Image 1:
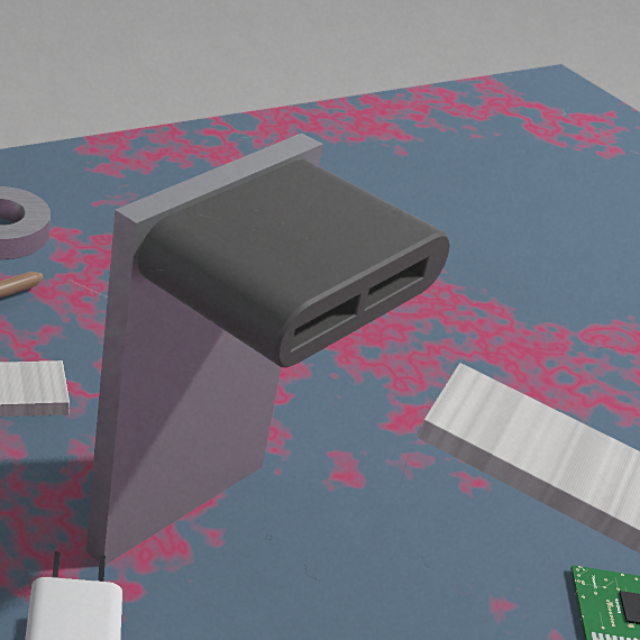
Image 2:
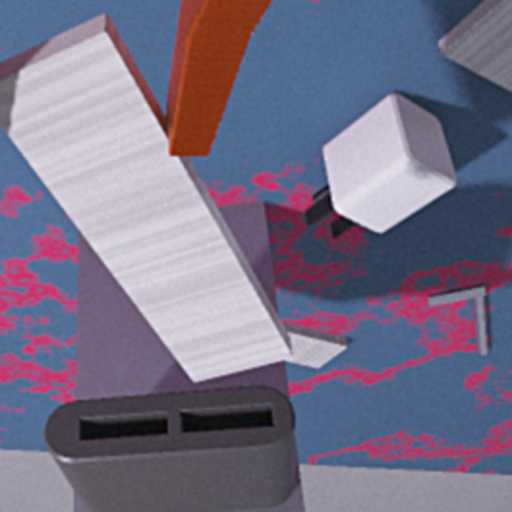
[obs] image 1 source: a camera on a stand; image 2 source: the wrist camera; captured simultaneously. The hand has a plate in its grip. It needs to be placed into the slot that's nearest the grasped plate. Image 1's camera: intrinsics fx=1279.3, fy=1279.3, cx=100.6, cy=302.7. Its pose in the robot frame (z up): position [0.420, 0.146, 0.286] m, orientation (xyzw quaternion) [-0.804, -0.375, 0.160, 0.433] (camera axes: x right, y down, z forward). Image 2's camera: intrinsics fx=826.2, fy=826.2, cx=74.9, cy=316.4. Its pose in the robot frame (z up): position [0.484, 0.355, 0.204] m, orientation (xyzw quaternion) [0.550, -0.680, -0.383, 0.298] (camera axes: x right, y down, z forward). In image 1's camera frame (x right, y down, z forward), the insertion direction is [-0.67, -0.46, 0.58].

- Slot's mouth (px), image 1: x=326, y=322
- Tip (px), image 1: x=438, y=398
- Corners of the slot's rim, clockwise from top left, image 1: x=295, y=329, x=360, y=294, x=355, y=315, x=291, y=350
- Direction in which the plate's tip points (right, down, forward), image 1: [-0.84, -0.44, 0.32]
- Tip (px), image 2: x=241, y=360
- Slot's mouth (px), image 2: x=226, y=418
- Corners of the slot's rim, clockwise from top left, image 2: x=181, y=411, x=271, y=404, x=274, y=425, x=182, y=432
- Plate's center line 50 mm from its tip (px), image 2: x=148, y=217
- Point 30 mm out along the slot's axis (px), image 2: x=218, y=365
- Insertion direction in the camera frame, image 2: [0.22, 0.52, 0.83]
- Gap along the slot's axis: 36 mm
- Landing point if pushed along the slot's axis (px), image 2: x=248, y=425
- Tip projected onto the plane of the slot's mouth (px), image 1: x=313, y=321
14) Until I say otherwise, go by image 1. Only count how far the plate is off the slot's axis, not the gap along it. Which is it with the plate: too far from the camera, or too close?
Too close to the camera, 6 mm.
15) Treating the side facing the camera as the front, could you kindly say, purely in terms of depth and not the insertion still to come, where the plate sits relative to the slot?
In front of it
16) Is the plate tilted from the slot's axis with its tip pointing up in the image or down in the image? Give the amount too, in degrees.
Down, 5°
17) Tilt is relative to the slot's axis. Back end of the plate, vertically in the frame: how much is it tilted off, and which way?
5°, up
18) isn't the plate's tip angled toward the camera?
yes
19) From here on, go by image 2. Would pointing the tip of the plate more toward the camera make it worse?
Yes
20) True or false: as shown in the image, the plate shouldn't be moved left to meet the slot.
False
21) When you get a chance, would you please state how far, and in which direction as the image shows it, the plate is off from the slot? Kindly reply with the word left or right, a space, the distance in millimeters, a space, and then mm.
right 5 mm
